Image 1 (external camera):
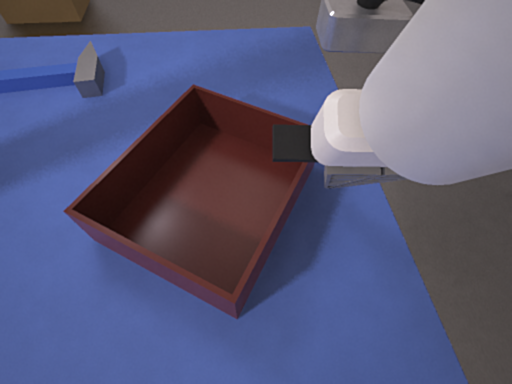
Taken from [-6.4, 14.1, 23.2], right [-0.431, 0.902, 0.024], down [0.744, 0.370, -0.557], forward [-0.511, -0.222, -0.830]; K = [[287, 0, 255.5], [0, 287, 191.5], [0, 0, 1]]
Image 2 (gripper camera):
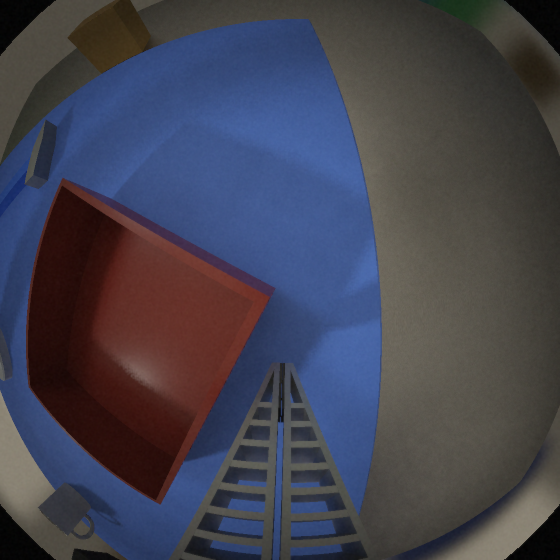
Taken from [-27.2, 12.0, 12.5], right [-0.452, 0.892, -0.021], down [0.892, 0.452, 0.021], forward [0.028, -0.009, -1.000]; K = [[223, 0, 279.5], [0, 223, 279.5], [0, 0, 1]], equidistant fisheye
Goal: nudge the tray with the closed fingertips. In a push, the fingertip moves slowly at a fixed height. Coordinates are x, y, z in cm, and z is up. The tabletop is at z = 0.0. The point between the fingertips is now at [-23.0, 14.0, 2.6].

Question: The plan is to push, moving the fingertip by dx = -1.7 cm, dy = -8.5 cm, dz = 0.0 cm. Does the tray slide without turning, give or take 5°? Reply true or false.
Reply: false

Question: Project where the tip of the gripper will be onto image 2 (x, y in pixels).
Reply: [147, 260]

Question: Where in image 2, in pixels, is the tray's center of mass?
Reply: [117, 351]

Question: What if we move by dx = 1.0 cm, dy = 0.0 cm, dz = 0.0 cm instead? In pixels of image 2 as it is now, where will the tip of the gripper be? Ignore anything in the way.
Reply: [272, 387]

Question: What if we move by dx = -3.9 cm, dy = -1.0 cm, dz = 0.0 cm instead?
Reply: [303, 289]

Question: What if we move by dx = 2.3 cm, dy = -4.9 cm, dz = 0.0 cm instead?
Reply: [176, 362]
